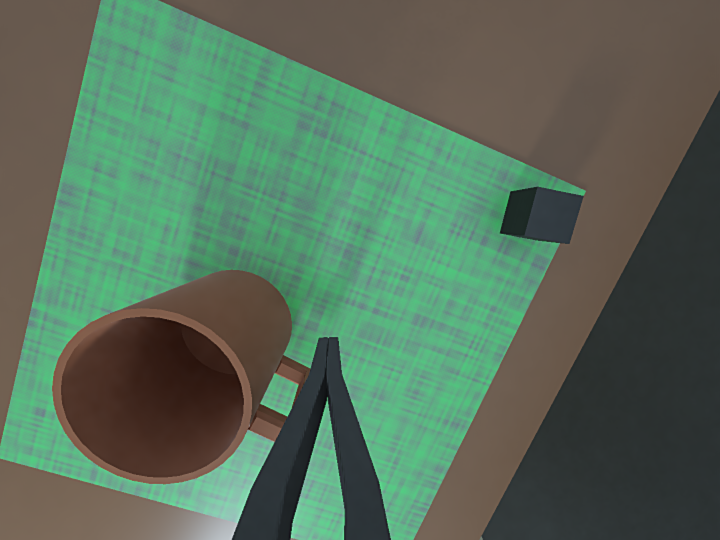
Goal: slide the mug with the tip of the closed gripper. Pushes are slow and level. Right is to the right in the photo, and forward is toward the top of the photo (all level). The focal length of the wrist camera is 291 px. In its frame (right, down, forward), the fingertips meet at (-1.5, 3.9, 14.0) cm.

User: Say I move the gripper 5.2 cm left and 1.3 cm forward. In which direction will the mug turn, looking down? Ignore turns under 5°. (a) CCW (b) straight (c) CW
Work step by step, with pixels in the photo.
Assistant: The push goes from (329, 350) to (216, 325).
In the photo, it goes mostly left.
The center of mass is at (220, 351). Projected to the push's height, it's at (185, 388).
The push's line passes above the center of mass.
Pushing left, above the center of mass, turns it counterclockwise.
Answer: a

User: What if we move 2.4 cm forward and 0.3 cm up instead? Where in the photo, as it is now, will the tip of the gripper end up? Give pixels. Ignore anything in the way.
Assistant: (327, 304)

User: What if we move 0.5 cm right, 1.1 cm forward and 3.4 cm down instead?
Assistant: (340, 307)
